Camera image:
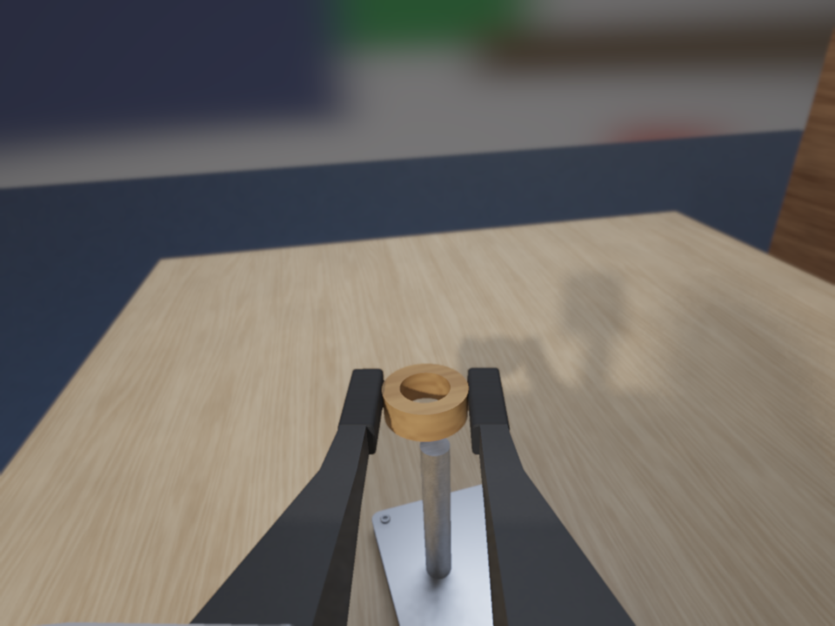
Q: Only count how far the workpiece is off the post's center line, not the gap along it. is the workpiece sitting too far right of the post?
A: no
